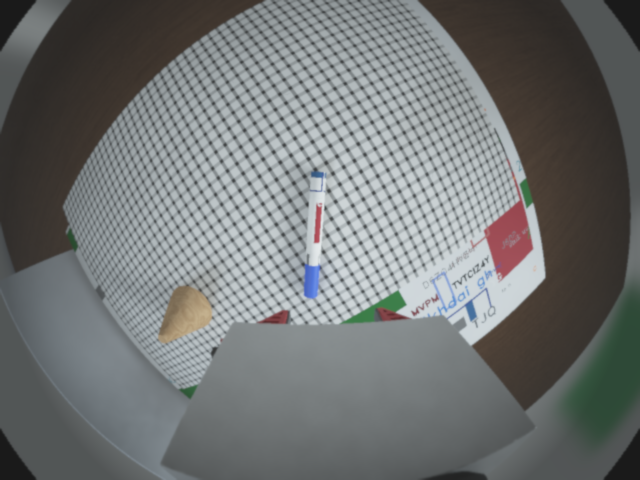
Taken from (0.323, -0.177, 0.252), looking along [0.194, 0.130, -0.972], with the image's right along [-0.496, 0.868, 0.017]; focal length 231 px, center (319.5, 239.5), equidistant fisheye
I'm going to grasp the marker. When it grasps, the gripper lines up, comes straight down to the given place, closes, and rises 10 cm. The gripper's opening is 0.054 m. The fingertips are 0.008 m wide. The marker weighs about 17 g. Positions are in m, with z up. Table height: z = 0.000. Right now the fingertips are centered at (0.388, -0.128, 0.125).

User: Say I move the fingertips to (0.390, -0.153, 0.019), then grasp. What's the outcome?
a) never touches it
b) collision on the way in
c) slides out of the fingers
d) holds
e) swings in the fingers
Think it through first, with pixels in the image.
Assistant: Open fingertips: (279, 253) and (329, 252)
Their height above the table: 0.019 m
Way in: clear.
Between the pads: nothing. They close 0.003 m short of it.
Answer: a

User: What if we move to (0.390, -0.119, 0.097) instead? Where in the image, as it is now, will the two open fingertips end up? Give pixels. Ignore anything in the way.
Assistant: (303, 303) and (373, 301)

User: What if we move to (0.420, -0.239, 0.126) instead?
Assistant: (141, 270) and (200, 274)

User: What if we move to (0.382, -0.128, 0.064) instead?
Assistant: (300, 273) and (361, 272)

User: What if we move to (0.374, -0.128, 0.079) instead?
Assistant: (304, 272) and (370, 271)
